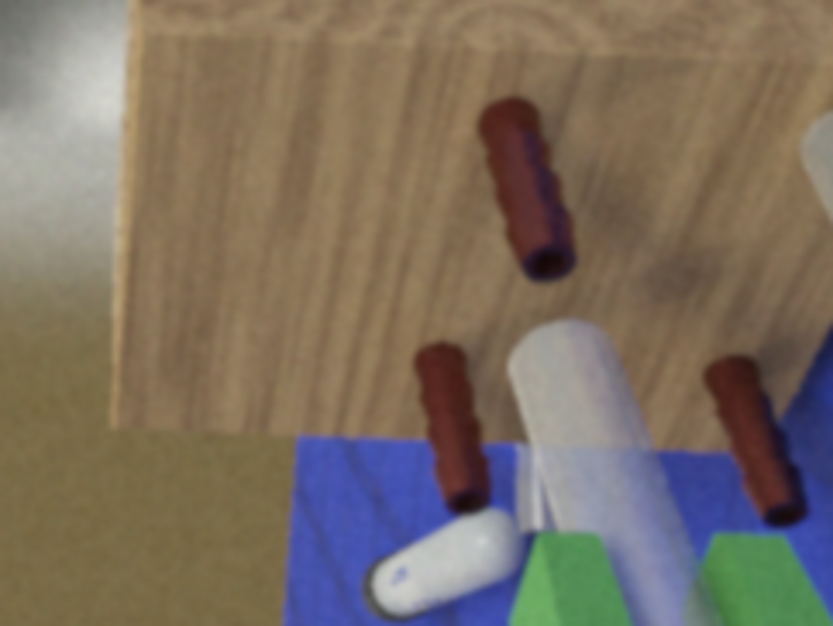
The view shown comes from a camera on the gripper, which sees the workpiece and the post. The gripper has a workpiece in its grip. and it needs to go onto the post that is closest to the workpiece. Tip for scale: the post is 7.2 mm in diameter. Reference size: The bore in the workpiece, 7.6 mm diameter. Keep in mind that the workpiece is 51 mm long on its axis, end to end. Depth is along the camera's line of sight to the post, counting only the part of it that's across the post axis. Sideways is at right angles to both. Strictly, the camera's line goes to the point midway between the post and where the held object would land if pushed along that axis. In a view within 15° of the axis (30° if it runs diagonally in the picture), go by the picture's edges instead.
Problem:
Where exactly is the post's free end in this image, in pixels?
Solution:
(549, 264)
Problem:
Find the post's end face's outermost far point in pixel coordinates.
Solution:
(554, 282)
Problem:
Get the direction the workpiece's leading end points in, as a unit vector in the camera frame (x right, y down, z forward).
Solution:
[-0.01, -0.66, 0.75]
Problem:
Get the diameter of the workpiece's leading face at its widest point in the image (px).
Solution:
106 px
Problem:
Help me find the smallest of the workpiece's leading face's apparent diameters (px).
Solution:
73 px
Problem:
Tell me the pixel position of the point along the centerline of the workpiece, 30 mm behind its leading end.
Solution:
(646, 604)
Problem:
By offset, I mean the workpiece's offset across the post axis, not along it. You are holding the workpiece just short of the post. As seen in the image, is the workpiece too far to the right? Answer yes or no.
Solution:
No
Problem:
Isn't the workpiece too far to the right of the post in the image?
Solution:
No
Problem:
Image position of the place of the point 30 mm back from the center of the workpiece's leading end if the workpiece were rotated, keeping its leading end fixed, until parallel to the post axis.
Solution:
(633, 618)
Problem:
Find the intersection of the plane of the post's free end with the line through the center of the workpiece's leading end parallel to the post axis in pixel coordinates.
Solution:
(536, 272)
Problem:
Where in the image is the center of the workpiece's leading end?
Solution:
(560, 357)
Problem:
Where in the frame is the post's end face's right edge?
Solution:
(577, 256)
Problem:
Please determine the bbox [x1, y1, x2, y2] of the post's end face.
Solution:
[521, 243, 577, 284]
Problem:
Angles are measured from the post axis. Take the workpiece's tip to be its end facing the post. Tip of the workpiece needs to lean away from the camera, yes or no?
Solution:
No
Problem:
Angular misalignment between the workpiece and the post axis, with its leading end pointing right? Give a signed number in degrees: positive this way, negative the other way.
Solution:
-2.4
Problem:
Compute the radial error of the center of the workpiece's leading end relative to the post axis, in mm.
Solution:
1.6 mm
